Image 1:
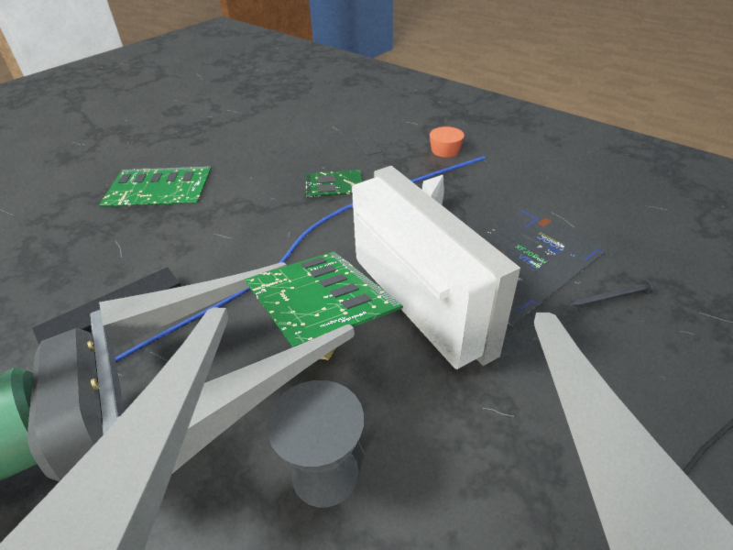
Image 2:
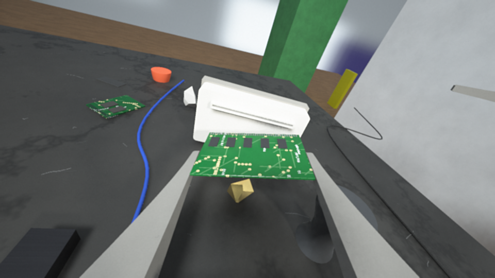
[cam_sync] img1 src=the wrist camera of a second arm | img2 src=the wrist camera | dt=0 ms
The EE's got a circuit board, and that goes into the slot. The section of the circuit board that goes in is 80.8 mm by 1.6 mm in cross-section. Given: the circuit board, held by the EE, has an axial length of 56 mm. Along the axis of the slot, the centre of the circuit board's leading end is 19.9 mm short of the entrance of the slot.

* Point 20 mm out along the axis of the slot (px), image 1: (362, 264)
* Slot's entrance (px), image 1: (393, 251)
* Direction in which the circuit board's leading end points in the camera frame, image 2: [0.06, -0.51, 0.86]
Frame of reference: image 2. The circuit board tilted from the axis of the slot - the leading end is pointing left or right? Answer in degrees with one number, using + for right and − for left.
1
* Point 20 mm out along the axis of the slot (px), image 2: (253, 127)
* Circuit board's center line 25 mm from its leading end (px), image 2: (252, 149)
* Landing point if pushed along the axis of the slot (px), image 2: (253, 123)
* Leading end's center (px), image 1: (364, 276)
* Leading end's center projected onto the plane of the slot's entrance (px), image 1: (395, 263)
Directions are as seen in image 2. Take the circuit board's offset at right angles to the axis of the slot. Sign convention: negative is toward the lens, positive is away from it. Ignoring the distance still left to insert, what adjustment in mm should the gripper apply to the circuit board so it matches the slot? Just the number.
-7.6
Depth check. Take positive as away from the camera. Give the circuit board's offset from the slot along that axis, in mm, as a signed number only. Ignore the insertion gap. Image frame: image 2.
+7.6
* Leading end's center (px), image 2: (253, 134)
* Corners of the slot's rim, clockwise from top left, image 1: (357, 214), (436, 291), (436, 295), (357, 217)
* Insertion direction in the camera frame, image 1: [0.86, -0.37, 0.36]
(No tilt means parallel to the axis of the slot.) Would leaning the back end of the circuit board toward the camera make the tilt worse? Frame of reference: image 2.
Yes
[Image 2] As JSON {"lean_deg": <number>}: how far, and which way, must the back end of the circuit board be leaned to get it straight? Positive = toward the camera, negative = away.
{"lean_deg": -4}
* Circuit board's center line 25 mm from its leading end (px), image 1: (322, 290)
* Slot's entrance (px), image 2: (253, 116)
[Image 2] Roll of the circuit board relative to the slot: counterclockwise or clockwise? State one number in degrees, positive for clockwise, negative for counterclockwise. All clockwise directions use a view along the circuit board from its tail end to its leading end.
-15
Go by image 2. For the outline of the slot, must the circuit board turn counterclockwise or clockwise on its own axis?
Clockwise
